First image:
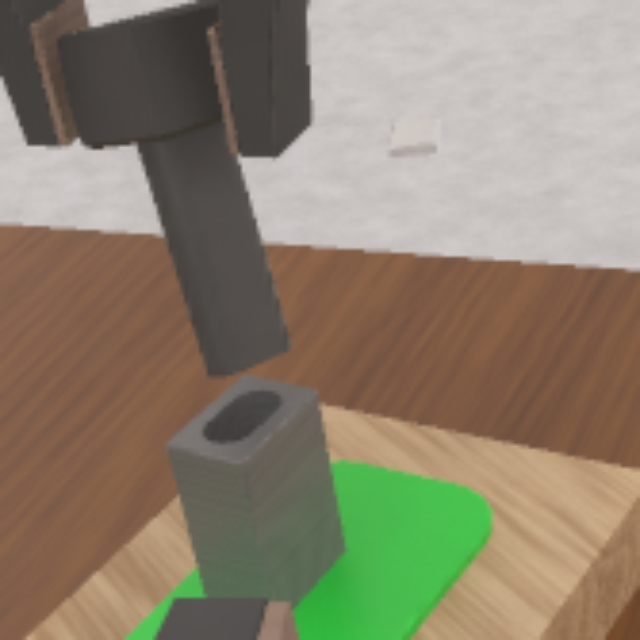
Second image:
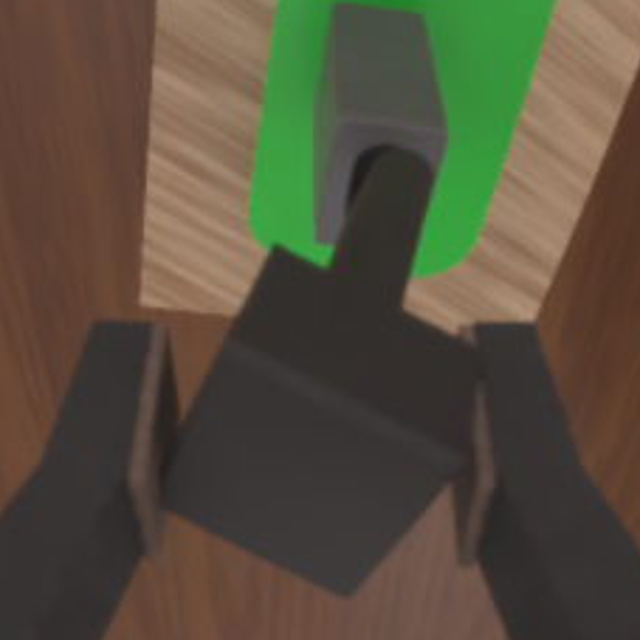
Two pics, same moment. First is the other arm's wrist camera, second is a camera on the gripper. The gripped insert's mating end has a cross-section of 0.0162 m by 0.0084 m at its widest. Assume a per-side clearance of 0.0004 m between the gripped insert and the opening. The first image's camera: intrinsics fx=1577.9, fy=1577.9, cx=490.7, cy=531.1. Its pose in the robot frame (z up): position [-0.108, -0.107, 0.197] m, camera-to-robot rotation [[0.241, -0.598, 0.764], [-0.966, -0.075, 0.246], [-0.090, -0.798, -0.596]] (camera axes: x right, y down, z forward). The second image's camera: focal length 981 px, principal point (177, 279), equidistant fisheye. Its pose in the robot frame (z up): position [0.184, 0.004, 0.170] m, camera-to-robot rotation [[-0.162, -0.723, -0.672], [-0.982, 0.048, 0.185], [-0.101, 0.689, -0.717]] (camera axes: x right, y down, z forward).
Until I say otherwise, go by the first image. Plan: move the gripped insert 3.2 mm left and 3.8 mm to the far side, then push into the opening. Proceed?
Not yet. That move goes the wrong way. Tilt the gripped insert's rear end 5° right and 16° to the near side, pivoting on its tip. Turn it 14° counterclockwise, as seen from its rear end. Move the gripped insert 3.2 mm left and 3.8 mm to the near side. Then push it straight in.

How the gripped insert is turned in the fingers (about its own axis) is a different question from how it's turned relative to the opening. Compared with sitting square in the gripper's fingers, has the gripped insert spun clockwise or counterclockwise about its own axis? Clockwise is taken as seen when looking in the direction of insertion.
Clockwise
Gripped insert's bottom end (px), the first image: (250, 360)
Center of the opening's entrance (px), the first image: (242, 416)
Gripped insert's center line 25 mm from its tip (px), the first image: (206, 214)
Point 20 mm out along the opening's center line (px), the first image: (219, 311)
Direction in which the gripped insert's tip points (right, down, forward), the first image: [0.23, 0.91, 0.36]
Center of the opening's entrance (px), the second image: (379, 191)
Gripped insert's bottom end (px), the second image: (389, 199)
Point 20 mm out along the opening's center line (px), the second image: (387, 288)
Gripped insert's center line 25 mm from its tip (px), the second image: (357, 298)
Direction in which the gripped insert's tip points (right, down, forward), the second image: [0.33, -0.51, 0.79]
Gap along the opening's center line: 8.0 mm
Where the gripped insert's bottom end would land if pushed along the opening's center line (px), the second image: (386, 164)
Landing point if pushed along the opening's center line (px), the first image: (258, 400)

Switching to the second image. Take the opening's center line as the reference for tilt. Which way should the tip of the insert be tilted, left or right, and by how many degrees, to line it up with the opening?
Left, 11 degrees
